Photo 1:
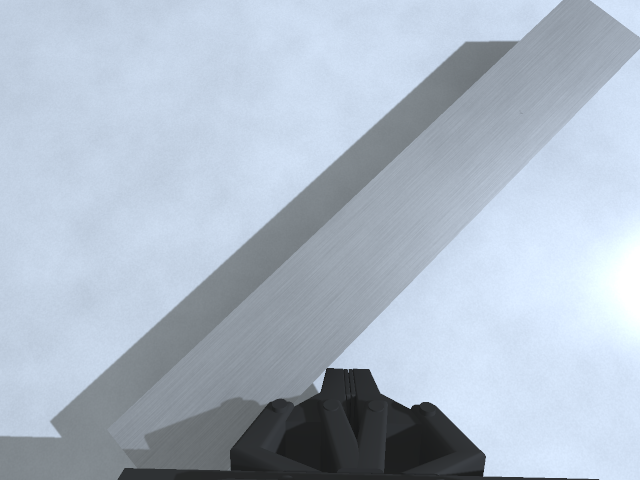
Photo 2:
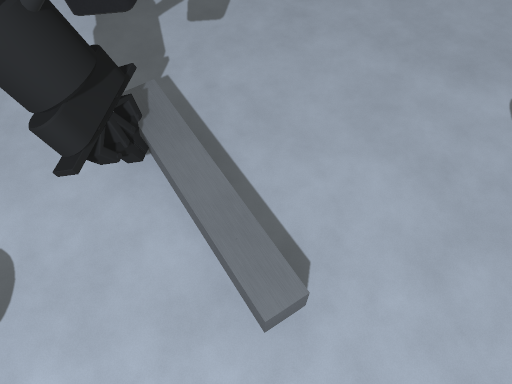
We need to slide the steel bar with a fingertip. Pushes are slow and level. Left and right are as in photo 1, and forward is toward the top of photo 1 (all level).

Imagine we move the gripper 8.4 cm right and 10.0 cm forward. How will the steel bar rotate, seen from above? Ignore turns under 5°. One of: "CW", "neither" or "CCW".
neither

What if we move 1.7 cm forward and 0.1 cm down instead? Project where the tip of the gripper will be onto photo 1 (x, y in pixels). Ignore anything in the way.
[346, 341]

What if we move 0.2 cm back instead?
[347, 396]
